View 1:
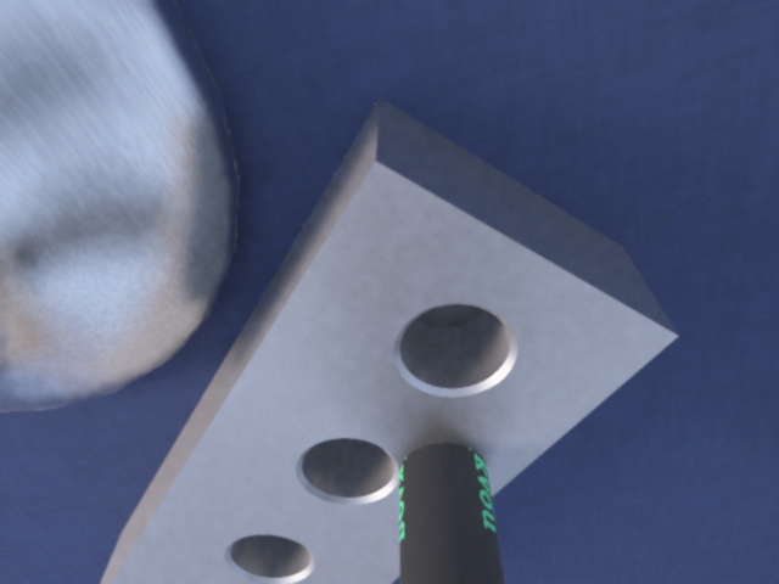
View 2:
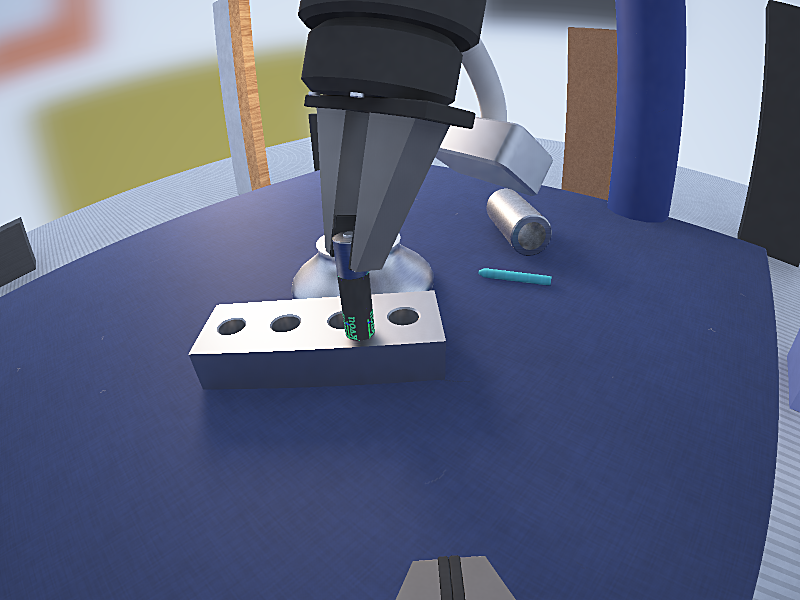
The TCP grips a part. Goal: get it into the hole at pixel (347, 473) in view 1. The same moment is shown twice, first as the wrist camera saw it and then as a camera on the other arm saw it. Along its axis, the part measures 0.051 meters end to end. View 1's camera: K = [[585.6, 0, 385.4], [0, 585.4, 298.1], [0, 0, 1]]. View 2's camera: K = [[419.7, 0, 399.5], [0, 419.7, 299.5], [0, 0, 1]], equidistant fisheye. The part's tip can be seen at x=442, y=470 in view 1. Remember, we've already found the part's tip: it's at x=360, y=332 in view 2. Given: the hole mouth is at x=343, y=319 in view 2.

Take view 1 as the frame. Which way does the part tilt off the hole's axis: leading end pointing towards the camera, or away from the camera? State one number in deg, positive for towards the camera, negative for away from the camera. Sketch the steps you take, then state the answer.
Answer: If it were straight, the part would be seen about 52° from end-on
It's seen about 52° from end-on
Its back end leans 52 - 52 = 0°
=> 0
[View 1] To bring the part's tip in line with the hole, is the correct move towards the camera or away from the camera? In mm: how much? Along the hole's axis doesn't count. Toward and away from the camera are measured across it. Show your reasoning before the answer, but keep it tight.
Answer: View 1: leading end at x=442, y=470, hole at x=347, y=473
View 2: leading end at x=360, y=332, hole at x=343, y=319
Let g be the gap along the axis, d the offset away from view 1's camera, and s the offset to the right in view 1
s ≈ 15.6 mm
In view 1 it looks -1.4 mm out along the axis: 0.79 g + 0.61 d - 0.06 s = -1.4
In view 2 it looks 7.0 mm across the axis (right is positive): -0.92 d + 0.39 s = 7.0
Solving: g = 0.2 mm, d = -1.0 mm
=> Away, 1.0 mm
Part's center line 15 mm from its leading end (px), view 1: x=449, y=556
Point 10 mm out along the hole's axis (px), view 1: x=343, y=527
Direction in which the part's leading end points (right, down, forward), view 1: [0.01, -0.58, 0.82]
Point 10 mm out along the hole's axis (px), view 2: x=341, y=302
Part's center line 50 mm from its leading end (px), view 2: x=348, y=236
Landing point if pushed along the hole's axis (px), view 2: x=360, y=332
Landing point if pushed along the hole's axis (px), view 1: x=442, y=469
